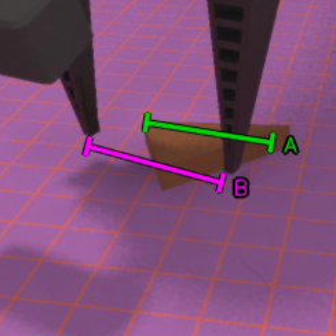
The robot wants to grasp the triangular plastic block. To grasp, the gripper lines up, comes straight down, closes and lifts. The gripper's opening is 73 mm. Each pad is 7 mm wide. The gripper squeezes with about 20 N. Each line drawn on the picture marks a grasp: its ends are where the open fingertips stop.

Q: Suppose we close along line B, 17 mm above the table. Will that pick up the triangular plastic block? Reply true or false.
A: false
